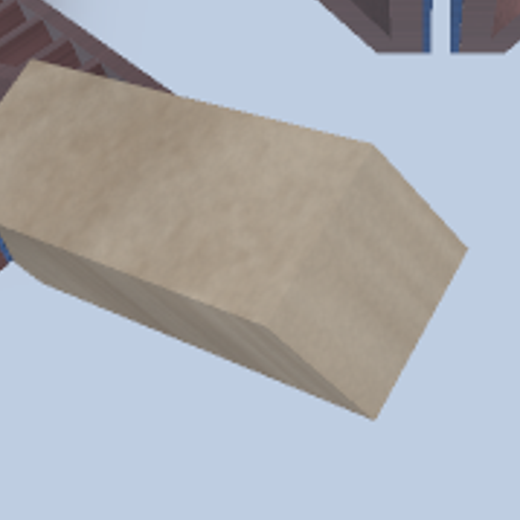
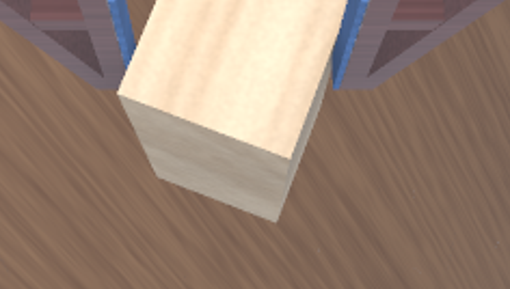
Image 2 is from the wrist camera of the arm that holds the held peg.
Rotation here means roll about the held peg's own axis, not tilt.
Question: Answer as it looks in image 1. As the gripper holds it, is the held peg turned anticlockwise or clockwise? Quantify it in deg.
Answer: Anticlockwise, 21°
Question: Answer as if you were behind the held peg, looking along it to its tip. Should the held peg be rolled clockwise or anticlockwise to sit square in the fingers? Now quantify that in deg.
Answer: Anticlockwise, 21°
